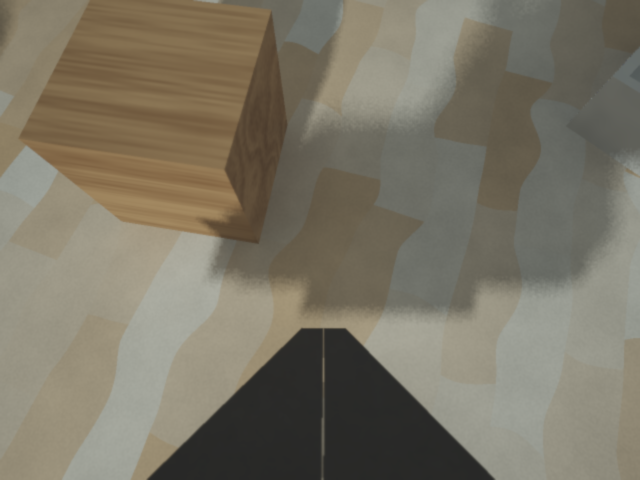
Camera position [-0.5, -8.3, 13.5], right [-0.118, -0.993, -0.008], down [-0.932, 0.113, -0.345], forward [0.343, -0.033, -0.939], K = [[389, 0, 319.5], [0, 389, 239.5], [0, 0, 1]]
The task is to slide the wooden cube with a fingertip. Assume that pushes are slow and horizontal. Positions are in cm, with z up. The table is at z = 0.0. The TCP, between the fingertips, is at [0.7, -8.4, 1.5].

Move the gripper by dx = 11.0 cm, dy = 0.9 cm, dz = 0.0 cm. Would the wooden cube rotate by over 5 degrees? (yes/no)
yes

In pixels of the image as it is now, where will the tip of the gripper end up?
[269, 59]

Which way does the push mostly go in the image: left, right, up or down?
up

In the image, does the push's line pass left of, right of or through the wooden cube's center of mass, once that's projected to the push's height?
Right of it
